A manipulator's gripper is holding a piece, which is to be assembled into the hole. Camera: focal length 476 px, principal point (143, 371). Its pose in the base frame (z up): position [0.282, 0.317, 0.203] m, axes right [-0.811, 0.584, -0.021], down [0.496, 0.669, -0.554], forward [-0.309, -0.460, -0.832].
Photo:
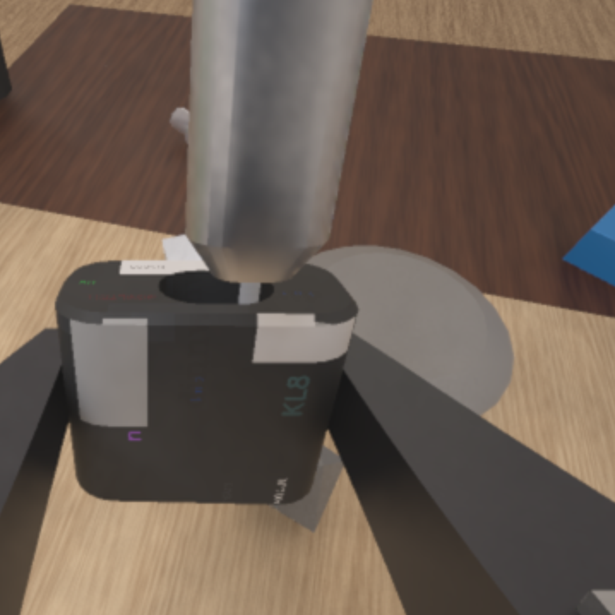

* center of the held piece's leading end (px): (251, 273)
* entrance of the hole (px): (215, 286)
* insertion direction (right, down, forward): [0.01, 0.84, 0.55]
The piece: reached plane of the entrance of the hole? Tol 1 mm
no
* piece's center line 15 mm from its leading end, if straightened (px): (271, 111)
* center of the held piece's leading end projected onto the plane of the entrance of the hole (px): (241, 358)
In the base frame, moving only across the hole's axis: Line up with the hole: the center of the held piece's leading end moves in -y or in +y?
-y
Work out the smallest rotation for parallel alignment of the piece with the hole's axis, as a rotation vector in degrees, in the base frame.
[-2, 2, 0]
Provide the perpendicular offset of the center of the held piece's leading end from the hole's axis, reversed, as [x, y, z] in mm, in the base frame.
[-11.2, -16.4, -8.5]
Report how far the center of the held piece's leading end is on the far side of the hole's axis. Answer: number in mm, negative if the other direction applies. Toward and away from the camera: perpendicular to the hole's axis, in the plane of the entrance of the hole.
-21.1
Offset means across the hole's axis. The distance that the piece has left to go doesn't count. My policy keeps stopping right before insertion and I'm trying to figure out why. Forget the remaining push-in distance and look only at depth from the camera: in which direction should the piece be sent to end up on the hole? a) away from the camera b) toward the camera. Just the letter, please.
a
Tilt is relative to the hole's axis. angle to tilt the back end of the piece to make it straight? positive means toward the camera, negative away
+3°
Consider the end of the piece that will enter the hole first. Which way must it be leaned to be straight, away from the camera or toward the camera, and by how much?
Away from the camera, 3°
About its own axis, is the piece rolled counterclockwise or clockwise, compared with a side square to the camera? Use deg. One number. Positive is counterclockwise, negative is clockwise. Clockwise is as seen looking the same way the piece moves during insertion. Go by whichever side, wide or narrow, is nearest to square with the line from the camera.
11
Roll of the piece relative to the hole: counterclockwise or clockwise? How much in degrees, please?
0°
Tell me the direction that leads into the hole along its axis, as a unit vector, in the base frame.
[0.24, 0.31, -0.92]
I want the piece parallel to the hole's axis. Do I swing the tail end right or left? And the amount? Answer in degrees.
1° right
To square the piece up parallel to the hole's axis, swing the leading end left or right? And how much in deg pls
1° left
